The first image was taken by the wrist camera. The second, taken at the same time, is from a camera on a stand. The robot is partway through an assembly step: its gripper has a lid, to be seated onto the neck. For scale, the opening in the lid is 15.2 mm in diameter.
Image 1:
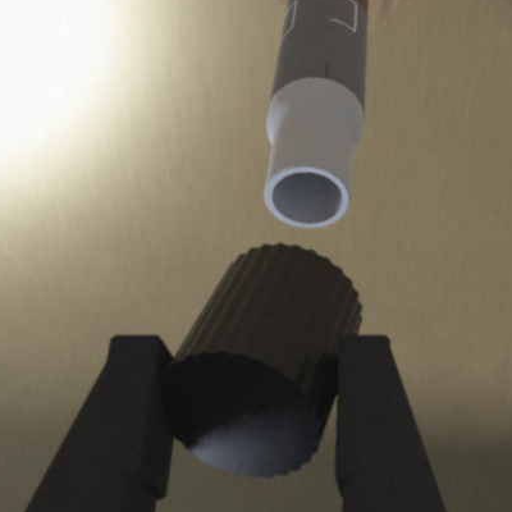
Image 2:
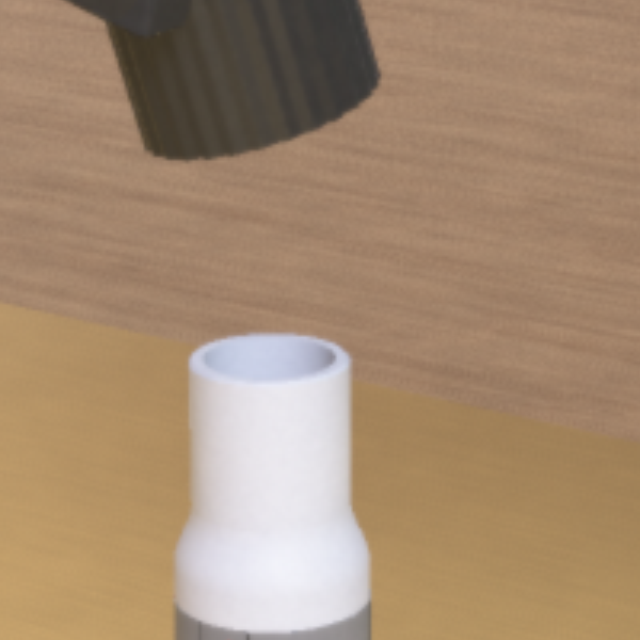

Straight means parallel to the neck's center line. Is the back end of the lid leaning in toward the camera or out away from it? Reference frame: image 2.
toward

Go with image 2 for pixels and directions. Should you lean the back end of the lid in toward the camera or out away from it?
away

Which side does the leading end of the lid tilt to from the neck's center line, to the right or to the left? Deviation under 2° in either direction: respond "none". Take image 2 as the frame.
right

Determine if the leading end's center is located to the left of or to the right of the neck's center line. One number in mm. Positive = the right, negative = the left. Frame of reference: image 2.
-0.3
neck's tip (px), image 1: (307, 198)
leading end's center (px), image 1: (291, 303)
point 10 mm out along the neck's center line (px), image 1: (302, 244)
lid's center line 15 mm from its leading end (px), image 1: (255, 379)
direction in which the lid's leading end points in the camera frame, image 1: [0.20, -0.47, 0.86]
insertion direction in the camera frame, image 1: [0.00, -0.64, 0.77]
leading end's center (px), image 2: (261, 109)
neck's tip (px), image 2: (269, 357)
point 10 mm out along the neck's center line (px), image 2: (267, 242)
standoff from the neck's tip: 21.2 mm
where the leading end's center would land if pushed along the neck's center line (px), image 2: (265, 359)
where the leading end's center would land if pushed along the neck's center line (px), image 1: (303, 198)

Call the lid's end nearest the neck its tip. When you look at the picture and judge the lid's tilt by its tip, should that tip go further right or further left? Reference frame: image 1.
The tip should go further left.

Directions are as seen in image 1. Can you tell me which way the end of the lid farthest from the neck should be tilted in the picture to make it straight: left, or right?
Right
